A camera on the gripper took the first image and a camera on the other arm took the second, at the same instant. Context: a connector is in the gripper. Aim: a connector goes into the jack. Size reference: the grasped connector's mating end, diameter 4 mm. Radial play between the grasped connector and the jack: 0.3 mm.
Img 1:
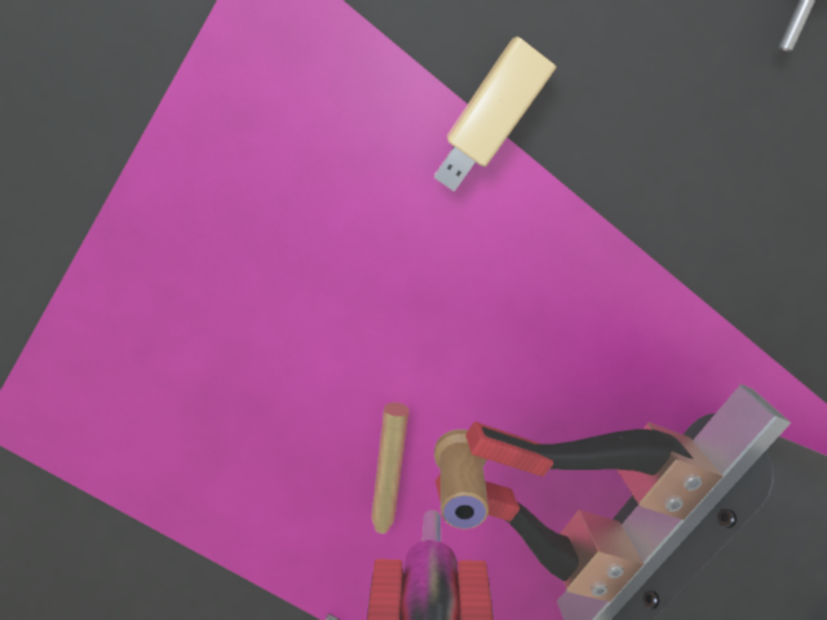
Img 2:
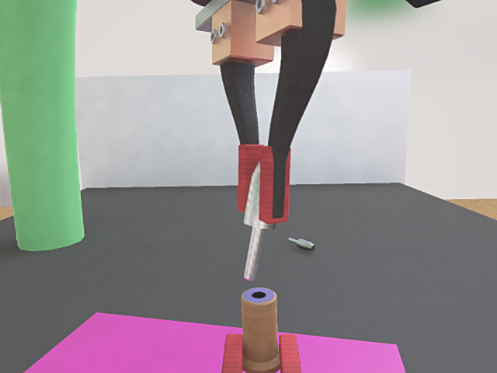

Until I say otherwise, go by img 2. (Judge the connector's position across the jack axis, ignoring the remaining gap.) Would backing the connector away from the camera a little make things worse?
Yes

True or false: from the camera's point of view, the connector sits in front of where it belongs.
False

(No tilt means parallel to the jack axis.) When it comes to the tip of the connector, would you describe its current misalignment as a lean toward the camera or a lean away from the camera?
Toward

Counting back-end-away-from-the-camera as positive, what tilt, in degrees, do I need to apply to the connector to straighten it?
-7 degrees

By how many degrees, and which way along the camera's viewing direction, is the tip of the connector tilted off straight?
7° toward the camera

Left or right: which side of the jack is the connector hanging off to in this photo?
left

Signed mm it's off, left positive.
3 mm

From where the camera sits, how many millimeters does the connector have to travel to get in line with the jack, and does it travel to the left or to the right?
3 mm, to the right

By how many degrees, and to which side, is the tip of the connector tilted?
13° to the left
